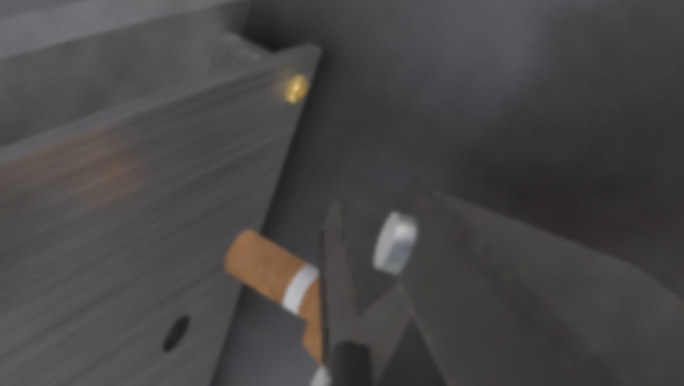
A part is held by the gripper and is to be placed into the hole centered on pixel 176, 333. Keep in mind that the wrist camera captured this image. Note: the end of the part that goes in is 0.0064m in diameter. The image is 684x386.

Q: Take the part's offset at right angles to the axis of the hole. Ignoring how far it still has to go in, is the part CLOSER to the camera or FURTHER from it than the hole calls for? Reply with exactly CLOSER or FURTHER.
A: CLOSER

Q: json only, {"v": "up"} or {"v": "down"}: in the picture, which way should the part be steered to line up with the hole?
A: {"v": "down"}

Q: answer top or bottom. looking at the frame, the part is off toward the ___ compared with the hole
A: top
